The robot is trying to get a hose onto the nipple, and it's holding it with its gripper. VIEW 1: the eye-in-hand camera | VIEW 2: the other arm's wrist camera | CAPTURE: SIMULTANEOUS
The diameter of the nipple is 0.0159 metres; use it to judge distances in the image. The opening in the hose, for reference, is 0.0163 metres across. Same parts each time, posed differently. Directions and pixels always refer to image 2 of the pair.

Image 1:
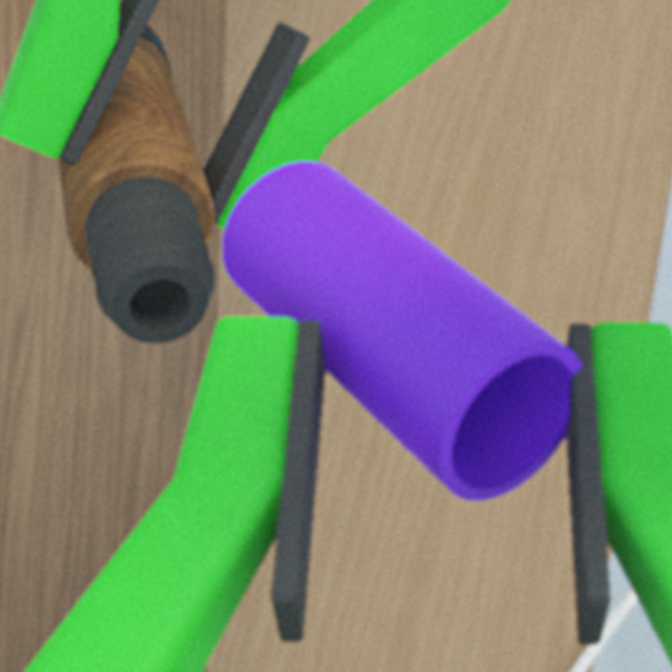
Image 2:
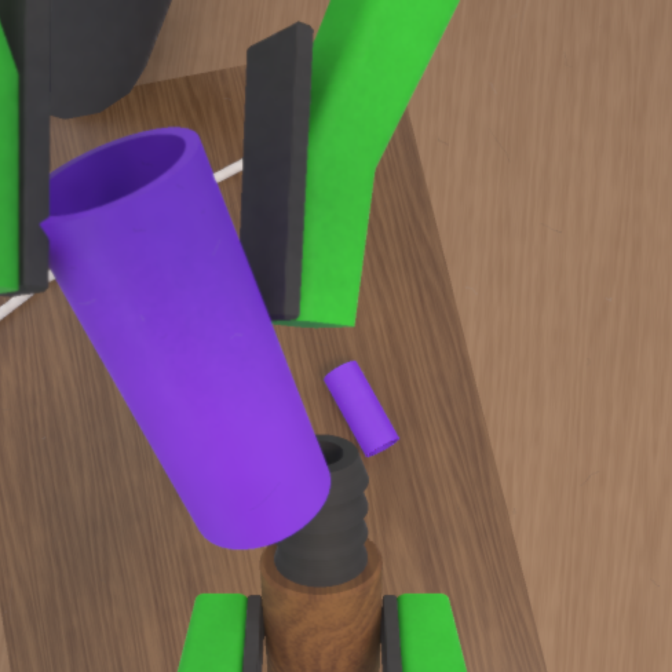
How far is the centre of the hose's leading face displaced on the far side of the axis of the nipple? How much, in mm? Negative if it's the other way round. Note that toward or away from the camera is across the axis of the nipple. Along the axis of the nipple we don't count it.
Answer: -18.2
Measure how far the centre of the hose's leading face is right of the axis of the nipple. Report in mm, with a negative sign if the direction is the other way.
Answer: -8.3
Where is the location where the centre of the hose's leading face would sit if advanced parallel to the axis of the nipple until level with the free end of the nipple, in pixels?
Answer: x=264, y=521
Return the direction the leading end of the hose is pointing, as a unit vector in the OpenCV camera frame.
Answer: [0.28, 0.70, 0.66]
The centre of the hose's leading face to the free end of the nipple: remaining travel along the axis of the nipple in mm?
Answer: 4.0 mm

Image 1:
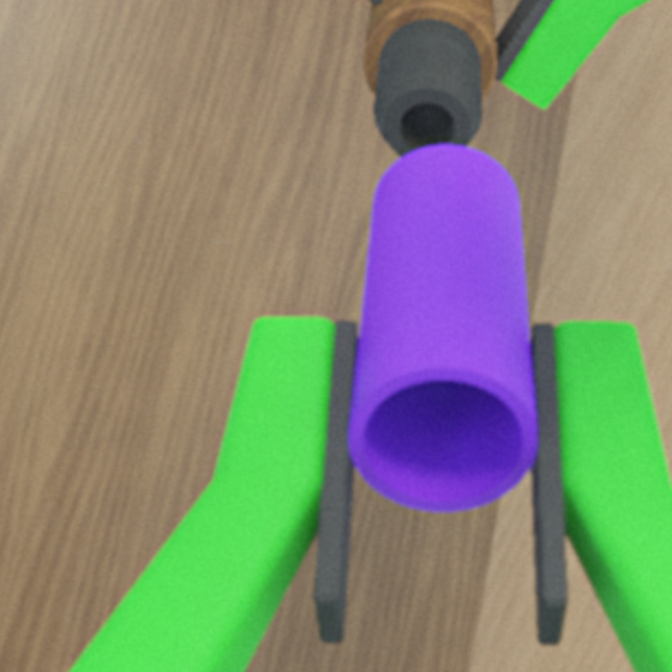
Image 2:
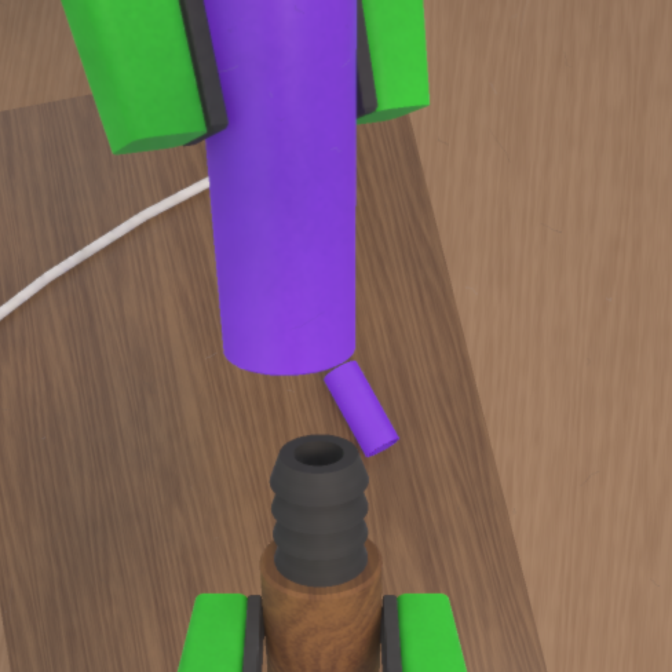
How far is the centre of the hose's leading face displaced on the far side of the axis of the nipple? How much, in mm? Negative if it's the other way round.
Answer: 1.0
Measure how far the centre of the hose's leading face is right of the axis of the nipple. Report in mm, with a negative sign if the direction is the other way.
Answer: -3.9
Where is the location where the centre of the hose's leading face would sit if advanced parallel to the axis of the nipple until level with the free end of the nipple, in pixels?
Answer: x=293, y=450
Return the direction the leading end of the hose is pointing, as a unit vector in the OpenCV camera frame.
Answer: [0.02, 0.84, 0.54]
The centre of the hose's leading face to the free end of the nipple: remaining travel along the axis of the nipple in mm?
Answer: 17.0 mm
